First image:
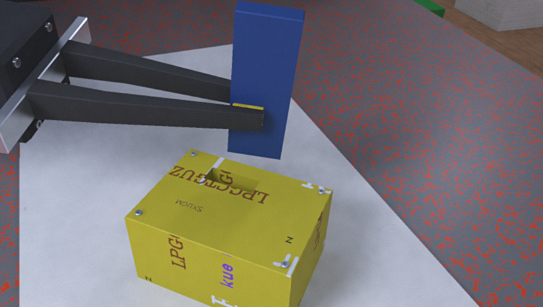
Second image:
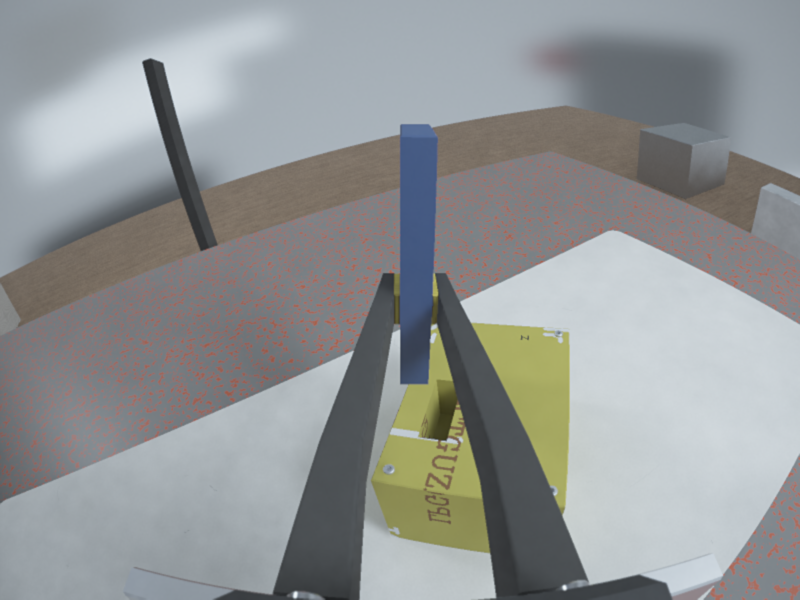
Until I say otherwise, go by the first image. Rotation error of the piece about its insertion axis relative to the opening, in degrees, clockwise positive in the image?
-17
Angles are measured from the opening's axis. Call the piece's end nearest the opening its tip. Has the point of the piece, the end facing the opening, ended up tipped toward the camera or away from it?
Away from it
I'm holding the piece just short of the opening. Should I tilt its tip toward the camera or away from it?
Toward the camera.
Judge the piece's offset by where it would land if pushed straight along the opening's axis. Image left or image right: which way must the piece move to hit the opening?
Image left
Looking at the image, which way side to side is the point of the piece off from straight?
Left
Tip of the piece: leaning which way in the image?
Left
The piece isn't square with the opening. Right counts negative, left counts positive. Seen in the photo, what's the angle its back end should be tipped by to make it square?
4°
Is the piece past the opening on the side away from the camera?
Yes
